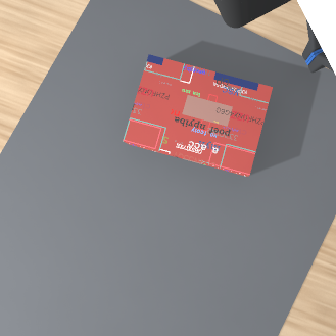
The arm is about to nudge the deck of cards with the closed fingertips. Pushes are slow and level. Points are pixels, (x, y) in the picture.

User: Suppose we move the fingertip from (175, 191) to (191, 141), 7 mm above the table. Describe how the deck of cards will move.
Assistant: It slides along with almost no turn.
